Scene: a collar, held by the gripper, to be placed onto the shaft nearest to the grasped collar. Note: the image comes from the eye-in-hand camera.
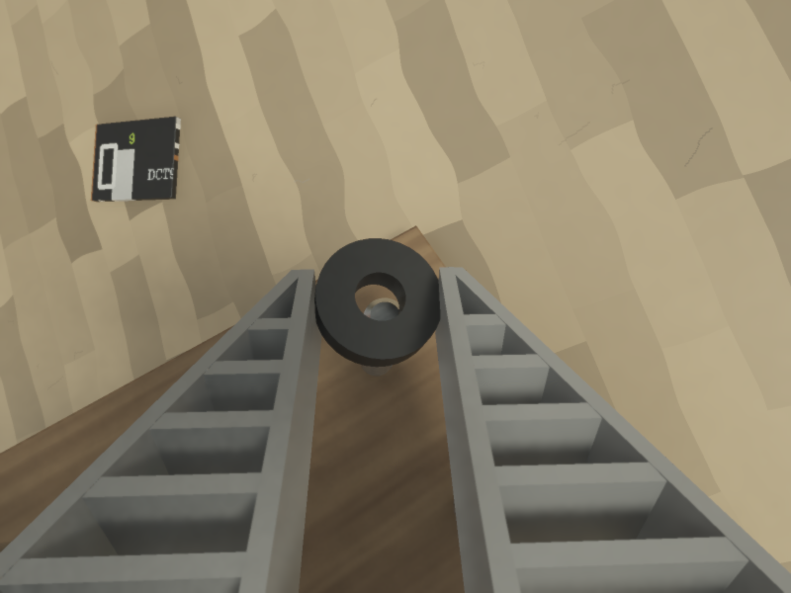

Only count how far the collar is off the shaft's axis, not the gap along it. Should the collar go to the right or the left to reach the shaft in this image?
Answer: The right
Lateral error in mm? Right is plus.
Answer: -1.9 mm
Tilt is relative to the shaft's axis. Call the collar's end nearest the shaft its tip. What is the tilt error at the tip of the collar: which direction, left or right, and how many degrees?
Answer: Left, 7°
